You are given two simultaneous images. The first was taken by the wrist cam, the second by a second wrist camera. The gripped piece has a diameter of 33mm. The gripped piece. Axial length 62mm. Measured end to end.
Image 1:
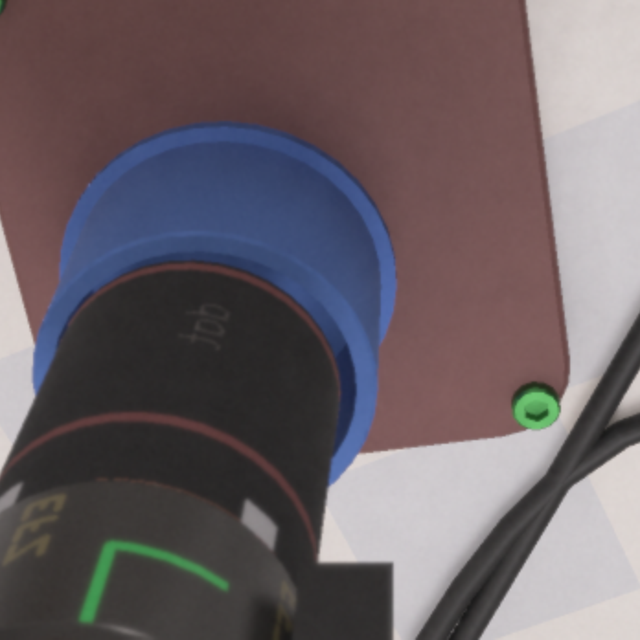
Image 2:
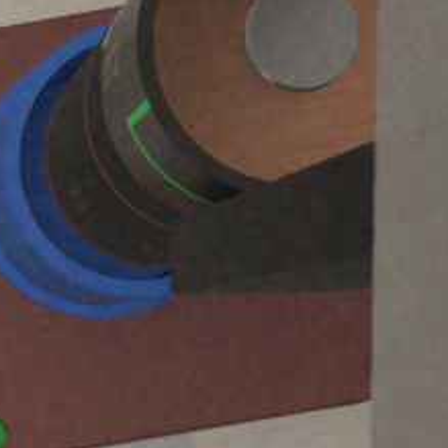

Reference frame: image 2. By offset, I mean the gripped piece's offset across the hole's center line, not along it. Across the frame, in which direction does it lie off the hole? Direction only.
right
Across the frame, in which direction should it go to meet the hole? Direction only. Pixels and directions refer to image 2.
left
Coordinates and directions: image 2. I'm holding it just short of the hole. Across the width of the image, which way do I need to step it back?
To the left.
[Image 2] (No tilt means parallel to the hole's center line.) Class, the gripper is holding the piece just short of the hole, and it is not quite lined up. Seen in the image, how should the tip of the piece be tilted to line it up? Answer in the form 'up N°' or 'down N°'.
up 2°
